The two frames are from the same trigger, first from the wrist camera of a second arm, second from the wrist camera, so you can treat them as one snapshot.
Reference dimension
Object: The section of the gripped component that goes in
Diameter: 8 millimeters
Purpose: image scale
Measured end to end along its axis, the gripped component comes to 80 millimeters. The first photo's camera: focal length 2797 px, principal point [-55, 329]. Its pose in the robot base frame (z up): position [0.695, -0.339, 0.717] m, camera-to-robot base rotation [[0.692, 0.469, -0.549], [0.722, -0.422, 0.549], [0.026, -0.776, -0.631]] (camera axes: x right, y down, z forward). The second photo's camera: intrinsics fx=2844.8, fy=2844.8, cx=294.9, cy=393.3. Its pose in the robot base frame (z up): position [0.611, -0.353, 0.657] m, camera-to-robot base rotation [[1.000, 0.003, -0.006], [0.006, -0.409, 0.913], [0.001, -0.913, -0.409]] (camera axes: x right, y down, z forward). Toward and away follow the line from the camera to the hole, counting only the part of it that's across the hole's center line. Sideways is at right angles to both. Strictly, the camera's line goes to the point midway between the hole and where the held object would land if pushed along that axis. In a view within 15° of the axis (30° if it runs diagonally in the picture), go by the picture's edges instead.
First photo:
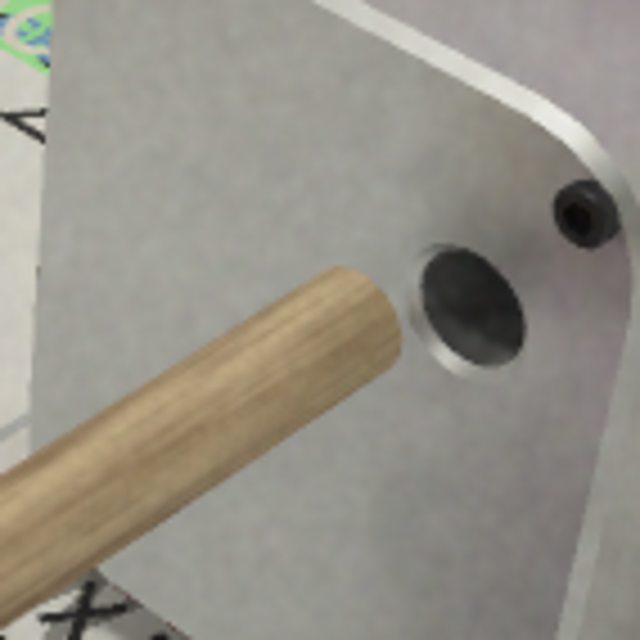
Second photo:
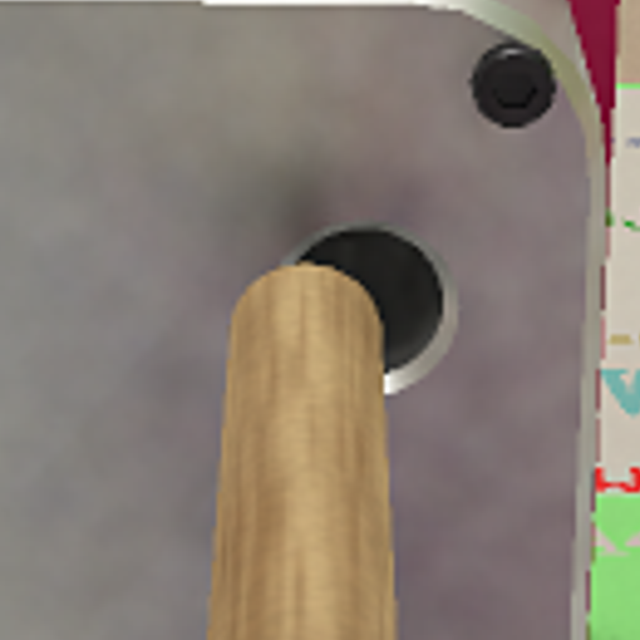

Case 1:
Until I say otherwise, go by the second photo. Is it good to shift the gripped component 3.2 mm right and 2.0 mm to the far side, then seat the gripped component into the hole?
Yes. It's already straight, so go ahead.
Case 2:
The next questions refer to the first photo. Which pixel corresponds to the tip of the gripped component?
[355, 320]
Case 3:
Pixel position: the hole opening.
[464, 313]
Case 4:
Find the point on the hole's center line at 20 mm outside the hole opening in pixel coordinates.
[274, 442]
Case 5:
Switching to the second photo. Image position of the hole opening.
[363, 309]
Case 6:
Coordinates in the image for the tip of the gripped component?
[305, 334]
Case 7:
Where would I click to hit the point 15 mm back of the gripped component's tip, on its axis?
[304, 456]
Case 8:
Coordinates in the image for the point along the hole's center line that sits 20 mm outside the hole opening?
[369, 464]
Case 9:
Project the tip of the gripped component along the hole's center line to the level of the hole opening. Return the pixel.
[305, 276]
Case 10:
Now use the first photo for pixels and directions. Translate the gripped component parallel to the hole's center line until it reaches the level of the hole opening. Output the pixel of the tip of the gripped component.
[431, 270]
